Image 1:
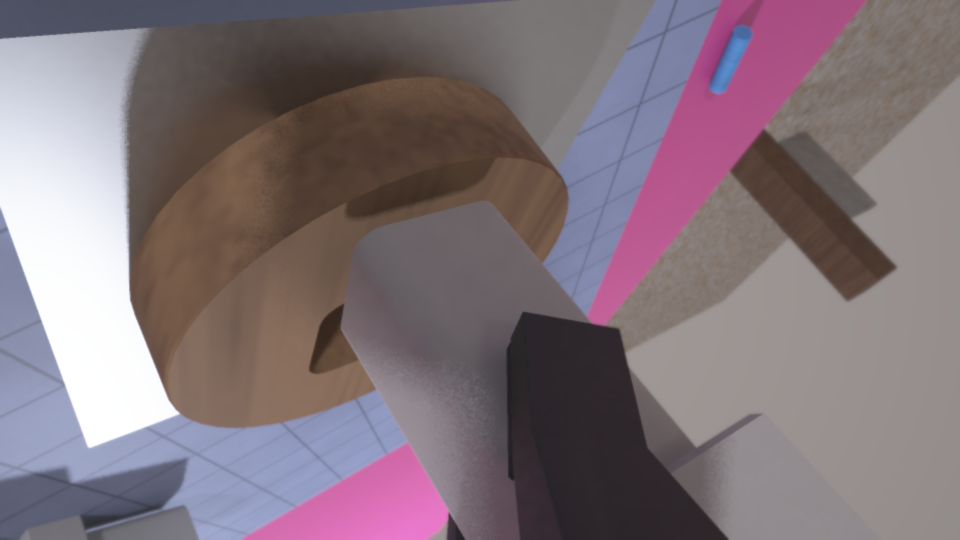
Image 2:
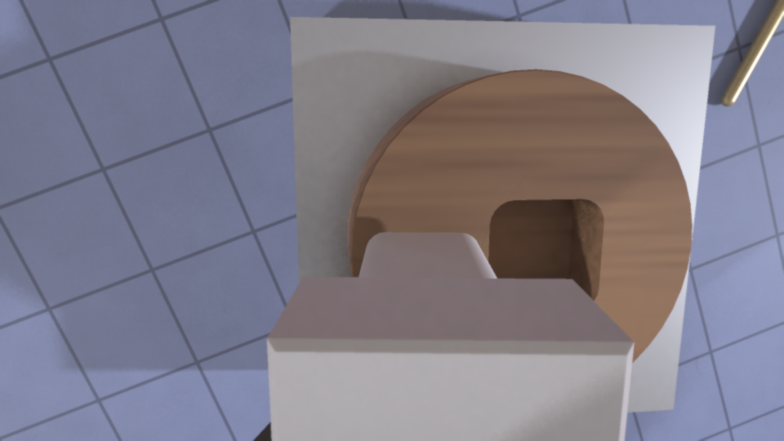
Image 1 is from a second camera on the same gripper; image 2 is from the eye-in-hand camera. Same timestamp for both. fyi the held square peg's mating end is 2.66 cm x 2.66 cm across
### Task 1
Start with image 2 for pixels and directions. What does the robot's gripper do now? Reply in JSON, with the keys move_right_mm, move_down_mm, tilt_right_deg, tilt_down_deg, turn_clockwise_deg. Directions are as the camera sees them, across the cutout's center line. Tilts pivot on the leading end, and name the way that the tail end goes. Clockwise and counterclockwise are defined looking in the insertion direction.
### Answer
{"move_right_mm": 33.4, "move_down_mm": -4.1, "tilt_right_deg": 8, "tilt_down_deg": -1, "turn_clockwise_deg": 0}
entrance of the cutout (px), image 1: (379,324)
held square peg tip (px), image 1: (417,270)
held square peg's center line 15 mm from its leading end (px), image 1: (464,335)
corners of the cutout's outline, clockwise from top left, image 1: (323,308), (456,265), (421,336), (305,380)
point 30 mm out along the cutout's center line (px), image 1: (447,446)
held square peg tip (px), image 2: (422,286)
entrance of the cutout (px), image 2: (545,257)
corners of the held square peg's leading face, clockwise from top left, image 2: (365,231), (480,232), (476,339), (366,338)
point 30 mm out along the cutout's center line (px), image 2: (602,295)
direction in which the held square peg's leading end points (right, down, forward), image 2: [0.02, -0.20, 0.98]
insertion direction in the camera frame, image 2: [-0.11, -0.19, 0.98]
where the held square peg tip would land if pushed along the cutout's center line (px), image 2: (416,277)
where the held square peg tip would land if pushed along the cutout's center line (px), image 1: (396,234)
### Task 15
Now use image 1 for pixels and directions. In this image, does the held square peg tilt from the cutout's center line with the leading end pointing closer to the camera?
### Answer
no
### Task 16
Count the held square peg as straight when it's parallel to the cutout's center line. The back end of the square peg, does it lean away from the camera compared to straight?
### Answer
No
